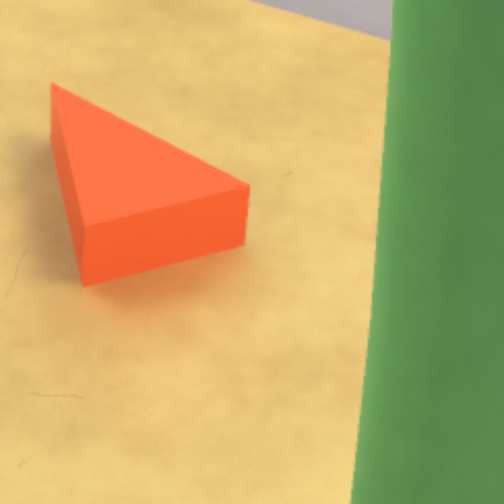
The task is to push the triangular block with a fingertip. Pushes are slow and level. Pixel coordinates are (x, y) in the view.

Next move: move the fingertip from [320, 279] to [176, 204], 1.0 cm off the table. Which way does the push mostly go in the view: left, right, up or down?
left

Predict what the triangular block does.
It slides, and turns counterclockwise by about 10° (seen from above).
